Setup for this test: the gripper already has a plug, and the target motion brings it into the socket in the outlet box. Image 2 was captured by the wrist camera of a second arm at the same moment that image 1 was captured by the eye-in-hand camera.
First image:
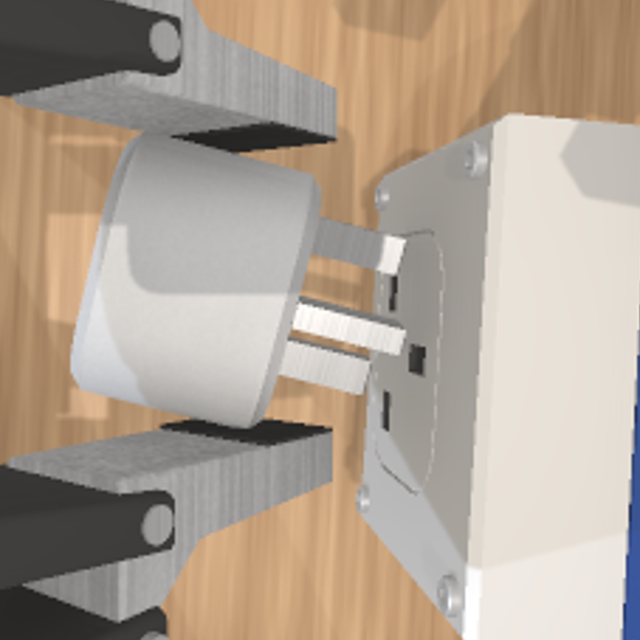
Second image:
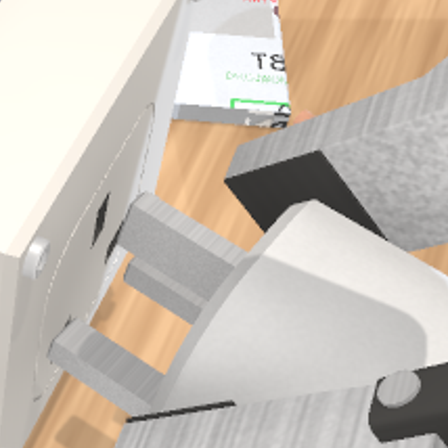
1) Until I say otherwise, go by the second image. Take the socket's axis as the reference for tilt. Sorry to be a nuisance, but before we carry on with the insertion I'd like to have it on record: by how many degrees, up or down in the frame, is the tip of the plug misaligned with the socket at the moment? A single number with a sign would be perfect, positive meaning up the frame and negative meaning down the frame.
+10.4°
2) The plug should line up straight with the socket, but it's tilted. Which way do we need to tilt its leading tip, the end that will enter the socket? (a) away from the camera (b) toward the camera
b
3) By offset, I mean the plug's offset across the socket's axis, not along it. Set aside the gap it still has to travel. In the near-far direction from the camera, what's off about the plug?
It's too near the camera.
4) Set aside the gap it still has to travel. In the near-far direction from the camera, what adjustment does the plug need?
Move it farther from the camera.
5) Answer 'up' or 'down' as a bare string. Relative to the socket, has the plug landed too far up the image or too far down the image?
up
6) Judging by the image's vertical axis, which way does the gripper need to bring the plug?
Down
